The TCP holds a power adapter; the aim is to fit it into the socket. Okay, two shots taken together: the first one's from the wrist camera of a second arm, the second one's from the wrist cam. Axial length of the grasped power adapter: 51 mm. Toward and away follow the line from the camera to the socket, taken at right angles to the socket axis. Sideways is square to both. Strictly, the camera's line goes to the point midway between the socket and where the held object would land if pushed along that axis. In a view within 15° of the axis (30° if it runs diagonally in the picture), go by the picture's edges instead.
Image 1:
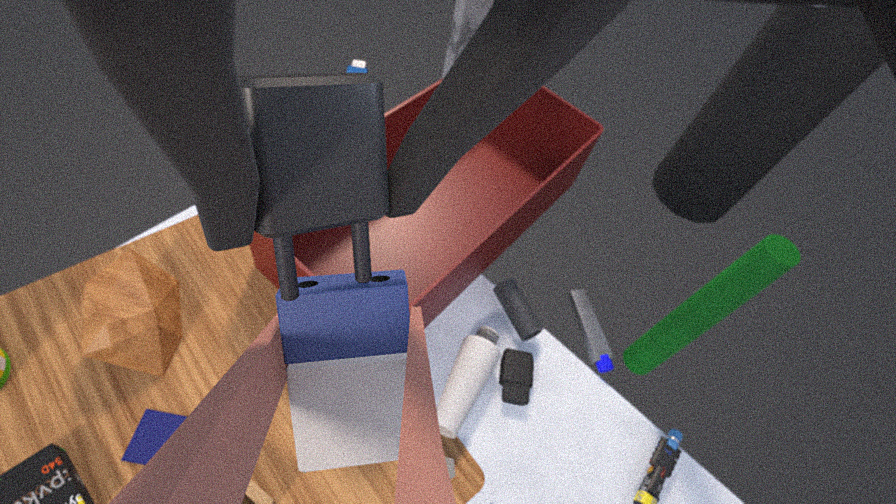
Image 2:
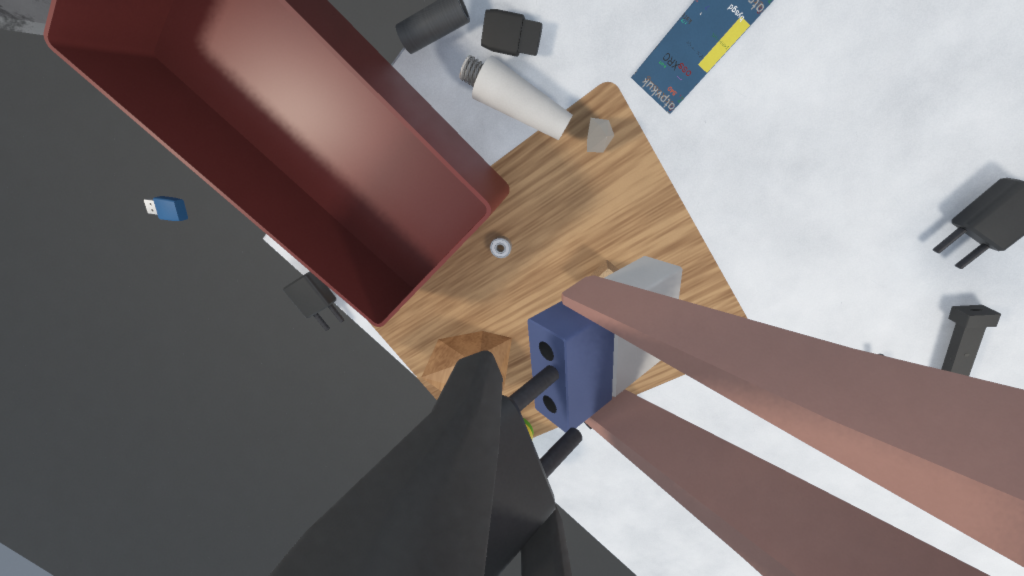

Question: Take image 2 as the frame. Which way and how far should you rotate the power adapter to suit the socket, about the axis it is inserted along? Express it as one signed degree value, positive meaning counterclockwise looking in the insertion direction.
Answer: -22°

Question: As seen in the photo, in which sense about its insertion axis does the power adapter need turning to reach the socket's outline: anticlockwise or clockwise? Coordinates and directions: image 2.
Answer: clockwise

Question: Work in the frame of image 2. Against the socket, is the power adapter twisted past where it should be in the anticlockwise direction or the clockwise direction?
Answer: anticlockwise

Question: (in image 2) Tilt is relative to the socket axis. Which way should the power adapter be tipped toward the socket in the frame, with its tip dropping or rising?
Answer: dropping

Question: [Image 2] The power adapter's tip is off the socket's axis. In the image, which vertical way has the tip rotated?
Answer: Up

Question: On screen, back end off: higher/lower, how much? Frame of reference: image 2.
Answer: Lower, 5°

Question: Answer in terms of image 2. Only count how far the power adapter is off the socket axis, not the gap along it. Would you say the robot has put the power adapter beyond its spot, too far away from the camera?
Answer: No

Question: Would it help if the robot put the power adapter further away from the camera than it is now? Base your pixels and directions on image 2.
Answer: Yes

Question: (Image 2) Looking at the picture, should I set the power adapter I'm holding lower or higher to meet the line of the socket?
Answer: higher

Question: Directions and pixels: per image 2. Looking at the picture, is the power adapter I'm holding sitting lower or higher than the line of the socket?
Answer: lower

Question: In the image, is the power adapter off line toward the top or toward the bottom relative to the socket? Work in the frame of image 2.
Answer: Toward the bottom

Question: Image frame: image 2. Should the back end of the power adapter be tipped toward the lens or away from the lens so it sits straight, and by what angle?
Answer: Away from the lens, 5°
